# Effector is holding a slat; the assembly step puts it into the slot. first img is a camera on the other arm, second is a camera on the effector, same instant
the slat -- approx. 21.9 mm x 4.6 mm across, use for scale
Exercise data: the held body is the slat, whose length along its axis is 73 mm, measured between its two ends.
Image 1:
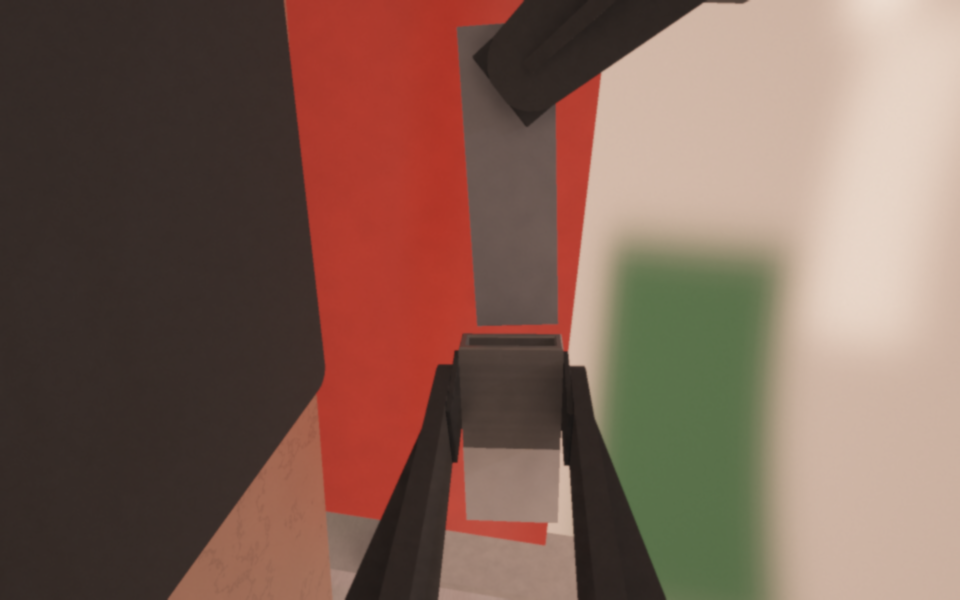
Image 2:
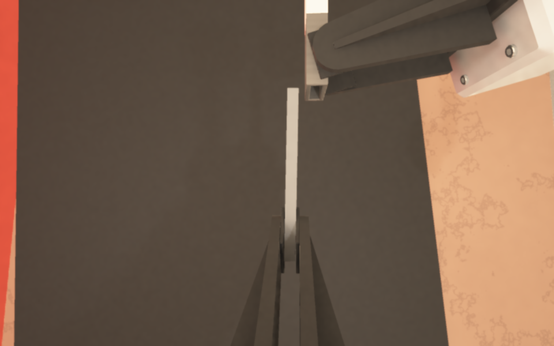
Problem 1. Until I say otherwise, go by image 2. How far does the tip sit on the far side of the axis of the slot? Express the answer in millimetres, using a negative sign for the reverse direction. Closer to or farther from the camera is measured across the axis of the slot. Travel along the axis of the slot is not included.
-1.7
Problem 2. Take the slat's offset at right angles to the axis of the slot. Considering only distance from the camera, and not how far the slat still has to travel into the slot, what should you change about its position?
Move it farther from the camera
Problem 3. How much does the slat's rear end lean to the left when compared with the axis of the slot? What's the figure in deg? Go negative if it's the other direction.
+1
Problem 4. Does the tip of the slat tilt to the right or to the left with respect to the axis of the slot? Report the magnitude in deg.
1 degree right
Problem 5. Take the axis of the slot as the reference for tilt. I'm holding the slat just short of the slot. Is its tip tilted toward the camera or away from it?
Toward the camera.
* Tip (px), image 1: [517, 322]
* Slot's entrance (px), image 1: [511, 340]
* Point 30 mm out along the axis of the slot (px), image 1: [510, 226]
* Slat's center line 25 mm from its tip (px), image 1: [513, 232]
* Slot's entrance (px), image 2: [315, 93]
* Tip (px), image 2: [293, 94]
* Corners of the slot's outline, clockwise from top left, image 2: [311, 86], [322, 85], [319, 99], [309, 100]
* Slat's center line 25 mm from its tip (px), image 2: [292, 149]
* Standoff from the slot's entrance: 0.6 mm
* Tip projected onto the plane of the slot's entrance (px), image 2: [293, 93]
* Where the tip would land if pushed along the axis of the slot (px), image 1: [517, 324]
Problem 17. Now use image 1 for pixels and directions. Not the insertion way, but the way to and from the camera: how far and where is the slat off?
10.1 mm too far from the camera
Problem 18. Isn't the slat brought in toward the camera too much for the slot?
No
